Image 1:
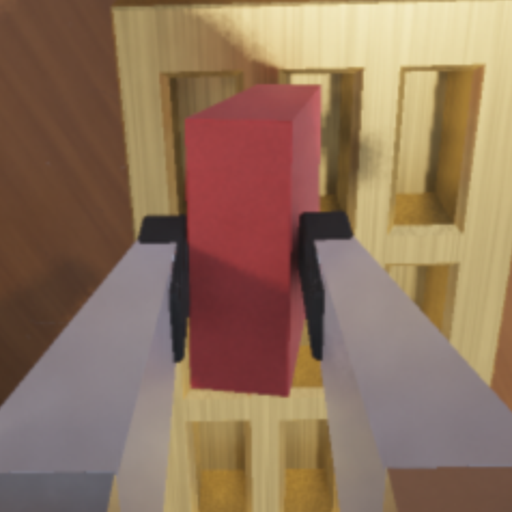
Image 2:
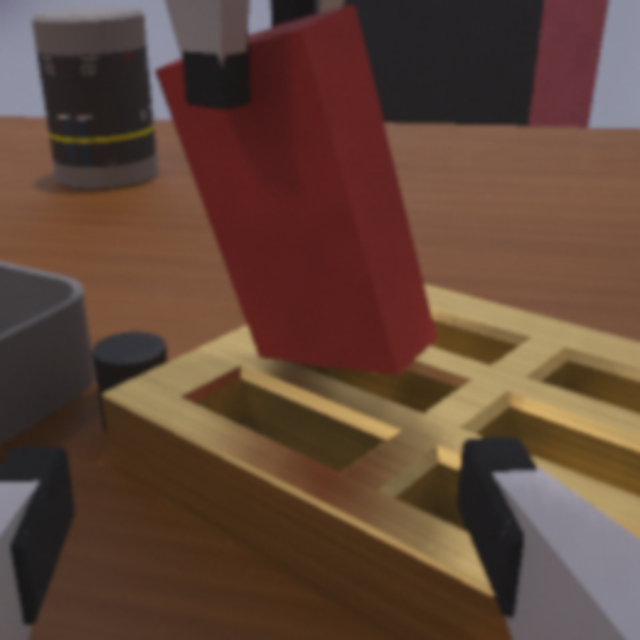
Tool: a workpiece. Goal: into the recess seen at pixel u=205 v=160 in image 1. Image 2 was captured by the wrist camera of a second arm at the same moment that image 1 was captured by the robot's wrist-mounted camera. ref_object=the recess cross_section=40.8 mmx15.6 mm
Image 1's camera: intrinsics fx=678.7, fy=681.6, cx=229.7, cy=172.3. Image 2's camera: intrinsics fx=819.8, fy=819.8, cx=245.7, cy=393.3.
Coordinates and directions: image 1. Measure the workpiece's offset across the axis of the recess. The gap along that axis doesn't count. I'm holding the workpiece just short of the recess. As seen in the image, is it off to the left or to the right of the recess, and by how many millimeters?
To the right, 19.8 mm

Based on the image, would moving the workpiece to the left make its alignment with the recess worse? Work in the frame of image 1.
No

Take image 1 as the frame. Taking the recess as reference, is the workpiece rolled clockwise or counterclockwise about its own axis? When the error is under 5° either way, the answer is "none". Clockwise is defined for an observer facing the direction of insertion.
none

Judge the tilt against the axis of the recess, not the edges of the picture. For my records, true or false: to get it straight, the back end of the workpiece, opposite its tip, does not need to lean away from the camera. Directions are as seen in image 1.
False

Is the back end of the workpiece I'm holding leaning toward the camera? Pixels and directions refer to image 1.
Yes.

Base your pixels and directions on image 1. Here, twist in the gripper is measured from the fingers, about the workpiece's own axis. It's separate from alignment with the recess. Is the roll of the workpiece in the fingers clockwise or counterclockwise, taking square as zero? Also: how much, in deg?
Clockwise, 1°

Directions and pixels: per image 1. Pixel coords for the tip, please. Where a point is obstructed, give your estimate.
(288, 170)

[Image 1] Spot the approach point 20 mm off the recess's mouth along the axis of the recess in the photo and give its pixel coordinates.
(201, 197)

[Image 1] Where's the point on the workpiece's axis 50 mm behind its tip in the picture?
(256, 229)

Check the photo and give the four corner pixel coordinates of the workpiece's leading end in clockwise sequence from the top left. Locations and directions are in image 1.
(257, 84), (321, 84), (318, 253), (257, 250)

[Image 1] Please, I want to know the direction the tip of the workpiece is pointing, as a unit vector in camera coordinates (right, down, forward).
[0.19, -0.20, 0.96]

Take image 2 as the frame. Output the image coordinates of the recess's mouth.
(285, 412)

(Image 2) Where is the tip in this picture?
(343, 350)

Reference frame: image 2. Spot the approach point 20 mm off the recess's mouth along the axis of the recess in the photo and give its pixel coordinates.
(283, 326)

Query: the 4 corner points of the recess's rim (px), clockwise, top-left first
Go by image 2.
(191, 396), (241, 370), (387, 431), (339, 464)

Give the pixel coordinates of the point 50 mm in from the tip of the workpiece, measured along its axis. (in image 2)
(274, 127)

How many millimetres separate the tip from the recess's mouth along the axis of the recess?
7.1 mm

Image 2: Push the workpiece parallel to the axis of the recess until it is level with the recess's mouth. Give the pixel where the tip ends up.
(342, 378)

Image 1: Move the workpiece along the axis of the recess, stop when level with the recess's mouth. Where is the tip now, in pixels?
(286, 158)
